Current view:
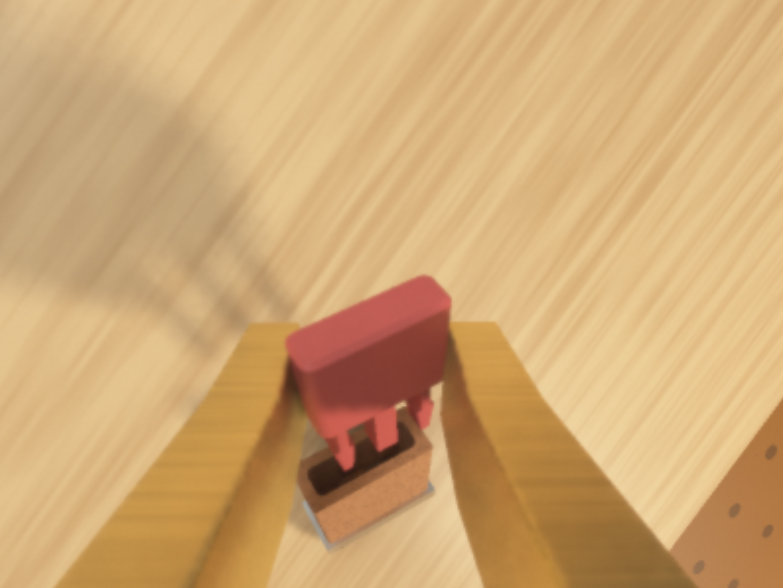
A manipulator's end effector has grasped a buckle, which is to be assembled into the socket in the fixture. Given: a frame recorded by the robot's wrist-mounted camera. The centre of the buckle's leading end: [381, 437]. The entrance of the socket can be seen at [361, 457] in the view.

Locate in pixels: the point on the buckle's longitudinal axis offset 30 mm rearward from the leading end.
[372, 353]

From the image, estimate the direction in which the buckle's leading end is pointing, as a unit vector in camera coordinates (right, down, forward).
[0.05, 0.54, 0.84]

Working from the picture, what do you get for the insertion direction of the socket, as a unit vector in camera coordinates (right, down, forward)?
[0.04, 0.45, 0.89]

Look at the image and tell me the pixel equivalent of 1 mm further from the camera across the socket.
4.0

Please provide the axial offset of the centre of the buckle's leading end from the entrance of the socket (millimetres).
5.0 mm

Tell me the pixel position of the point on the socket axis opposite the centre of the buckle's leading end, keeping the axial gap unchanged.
[360, 449]

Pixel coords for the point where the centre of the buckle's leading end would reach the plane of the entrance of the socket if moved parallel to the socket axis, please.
[382, 446]

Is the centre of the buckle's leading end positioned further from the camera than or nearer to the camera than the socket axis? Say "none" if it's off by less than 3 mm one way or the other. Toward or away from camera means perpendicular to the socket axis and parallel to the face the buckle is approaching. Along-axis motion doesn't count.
none

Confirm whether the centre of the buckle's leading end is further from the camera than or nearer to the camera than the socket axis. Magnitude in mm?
Further, 2.1 mm

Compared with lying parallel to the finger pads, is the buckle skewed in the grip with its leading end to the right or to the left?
Right

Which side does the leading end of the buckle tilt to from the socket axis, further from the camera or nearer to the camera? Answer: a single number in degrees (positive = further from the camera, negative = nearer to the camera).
-6

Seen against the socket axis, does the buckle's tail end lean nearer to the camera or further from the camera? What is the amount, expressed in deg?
Further, 6°

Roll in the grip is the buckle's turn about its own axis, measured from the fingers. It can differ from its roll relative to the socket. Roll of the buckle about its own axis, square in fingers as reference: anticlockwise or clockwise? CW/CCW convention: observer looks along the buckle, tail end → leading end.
Anticlockwise

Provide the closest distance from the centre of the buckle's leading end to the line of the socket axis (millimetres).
5.4 mm
